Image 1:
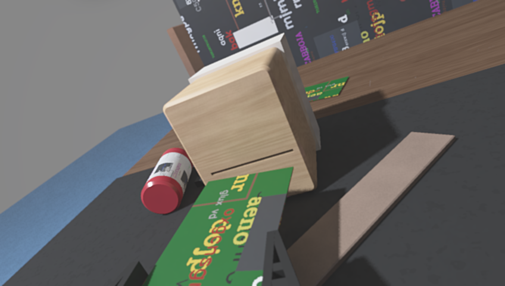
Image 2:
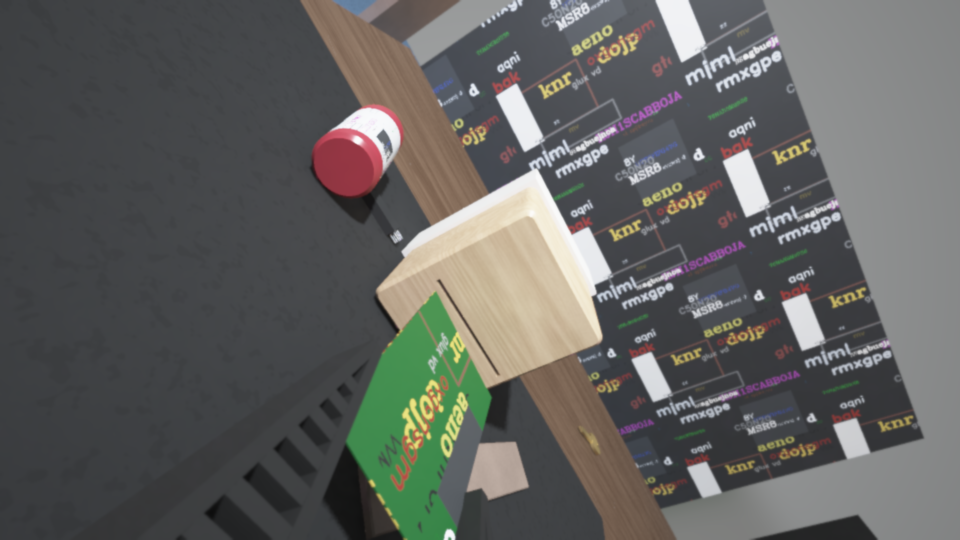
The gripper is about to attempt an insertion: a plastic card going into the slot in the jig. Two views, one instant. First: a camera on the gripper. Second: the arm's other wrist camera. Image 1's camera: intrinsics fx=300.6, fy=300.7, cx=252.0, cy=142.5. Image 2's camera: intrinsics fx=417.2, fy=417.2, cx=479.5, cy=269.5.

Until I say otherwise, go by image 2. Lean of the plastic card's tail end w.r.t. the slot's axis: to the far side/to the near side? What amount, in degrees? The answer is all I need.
3.7° to the near side
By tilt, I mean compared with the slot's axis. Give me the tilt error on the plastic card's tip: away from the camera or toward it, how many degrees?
Away from the camera, 3.7°
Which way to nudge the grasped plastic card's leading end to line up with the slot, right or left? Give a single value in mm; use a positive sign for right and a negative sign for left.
0.3
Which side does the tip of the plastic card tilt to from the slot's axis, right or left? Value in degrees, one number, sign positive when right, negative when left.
3.8
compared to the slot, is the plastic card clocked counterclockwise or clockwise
clockwise
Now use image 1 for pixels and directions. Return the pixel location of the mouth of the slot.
[250, 162]
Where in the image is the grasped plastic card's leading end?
[248, 174]
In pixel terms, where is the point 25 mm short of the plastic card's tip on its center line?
[235, 202]
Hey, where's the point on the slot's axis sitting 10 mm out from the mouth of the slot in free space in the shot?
[247, 171]
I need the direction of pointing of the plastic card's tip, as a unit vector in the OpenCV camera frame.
[0.25, -0.48, 0.84]
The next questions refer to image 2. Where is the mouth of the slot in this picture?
[469, 329]
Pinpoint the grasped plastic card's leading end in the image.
[463, 345]
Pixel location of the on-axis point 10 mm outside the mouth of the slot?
[465, 341]
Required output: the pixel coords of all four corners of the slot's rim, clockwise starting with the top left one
[435, 281], [440, 279], [500, 375], [496, 376]
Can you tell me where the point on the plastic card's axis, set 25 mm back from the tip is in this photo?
[449, 375]
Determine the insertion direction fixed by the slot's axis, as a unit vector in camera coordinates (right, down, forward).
[0.13, -0.36, 0.93]
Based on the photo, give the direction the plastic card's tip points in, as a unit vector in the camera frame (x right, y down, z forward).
[0.18, -0.28, 0.94]
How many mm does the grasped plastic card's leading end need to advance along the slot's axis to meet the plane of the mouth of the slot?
11.8 mm
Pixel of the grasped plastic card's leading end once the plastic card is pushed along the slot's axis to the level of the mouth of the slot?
[468, 332]
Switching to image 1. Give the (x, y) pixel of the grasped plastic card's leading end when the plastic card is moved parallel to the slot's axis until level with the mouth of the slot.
[252, 164]
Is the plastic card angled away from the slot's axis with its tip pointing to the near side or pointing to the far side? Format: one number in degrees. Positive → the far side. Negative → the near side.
-3.3
